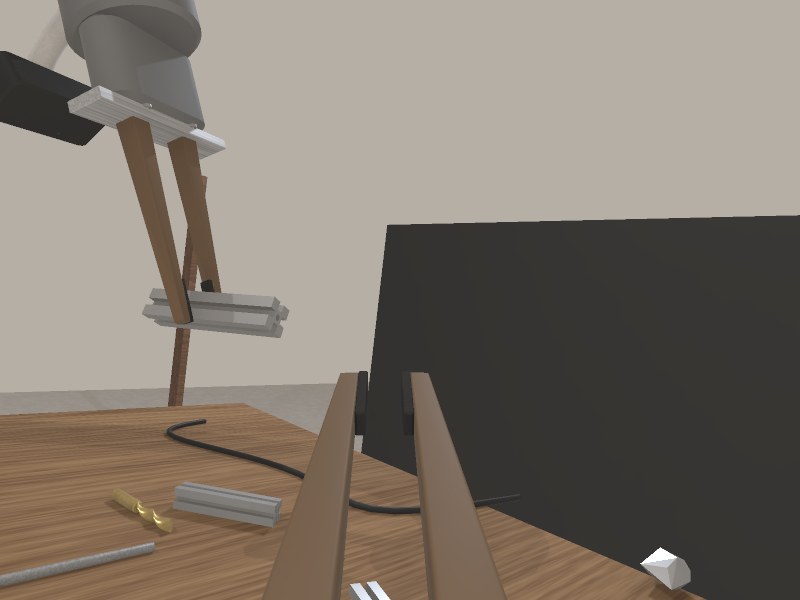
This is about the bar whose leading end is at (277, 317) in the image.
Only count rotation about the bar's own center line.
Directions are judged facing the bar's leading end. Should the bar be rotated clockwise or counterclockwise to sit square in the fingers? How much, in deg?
counterclockwise, 27°
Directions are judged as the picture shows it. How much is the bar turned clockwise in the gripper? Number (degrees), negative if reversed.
27
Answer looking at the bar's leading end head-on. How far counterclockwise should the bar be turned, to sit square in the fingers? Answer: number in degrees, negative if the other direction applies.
27
